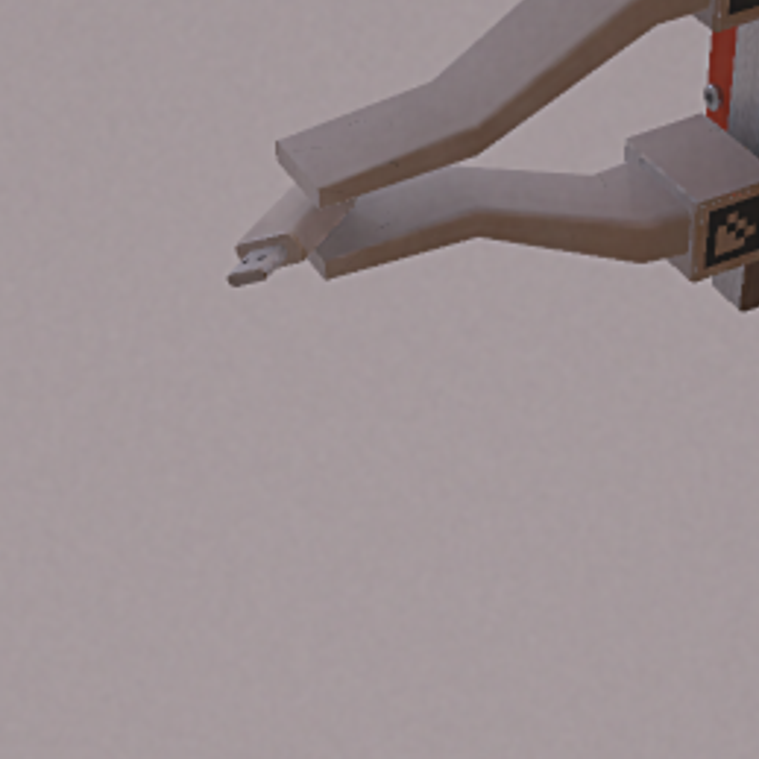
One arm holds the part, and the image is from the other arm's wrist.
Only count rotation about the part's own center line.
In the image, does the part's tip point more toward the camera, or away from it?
Toward

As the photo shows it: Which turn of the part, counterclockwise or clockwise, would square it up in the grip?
Clockwise
